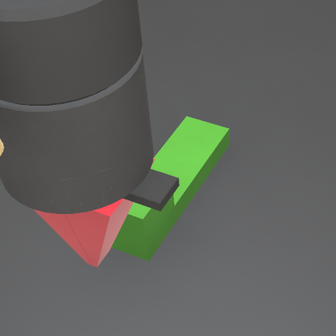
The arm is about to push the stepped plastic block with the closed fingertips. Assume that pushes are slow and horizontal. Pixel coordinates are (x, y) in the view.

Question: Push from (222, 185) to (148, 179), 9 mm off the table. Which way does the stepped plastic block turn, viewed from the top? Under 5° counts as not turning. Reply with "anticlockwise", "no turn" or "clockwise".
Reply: anticlockwise
